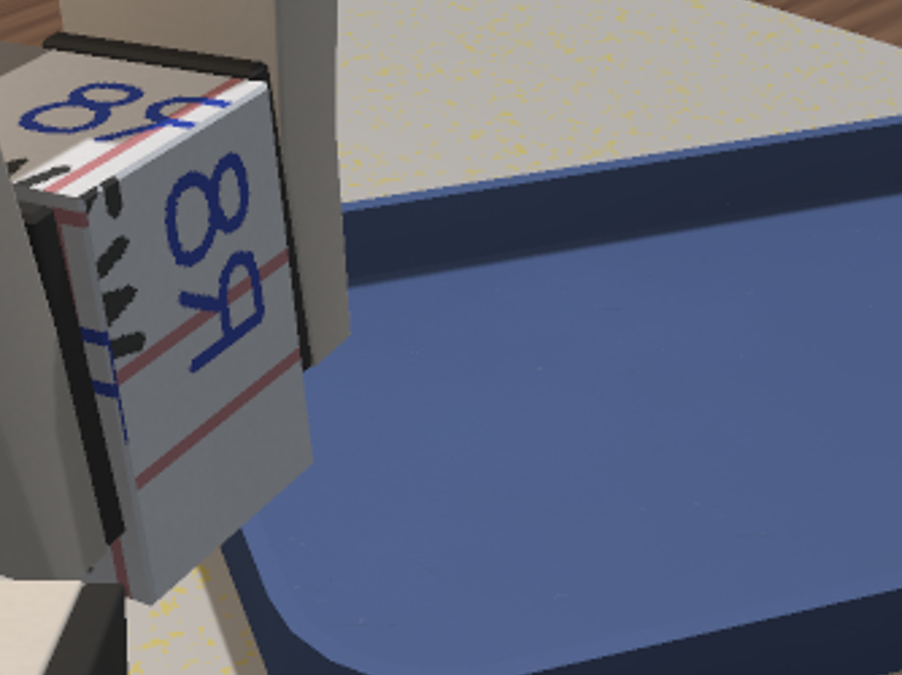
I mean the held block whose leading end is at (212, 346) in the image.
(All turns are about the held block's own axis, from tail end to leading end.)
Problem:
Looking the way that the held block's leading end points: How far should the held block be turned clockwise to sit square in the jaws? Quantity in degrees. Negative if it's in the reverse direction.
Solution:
2

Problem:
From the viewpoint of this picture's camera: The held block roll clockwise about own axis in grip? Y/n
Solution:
yes

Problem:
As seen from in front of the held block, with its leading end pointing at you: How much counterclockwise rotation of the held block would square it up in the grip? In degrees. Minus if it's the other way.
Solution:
2

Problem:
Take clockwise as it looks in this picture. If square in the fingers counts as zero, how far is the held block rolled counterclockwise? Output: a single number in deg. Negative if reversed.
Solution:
-2
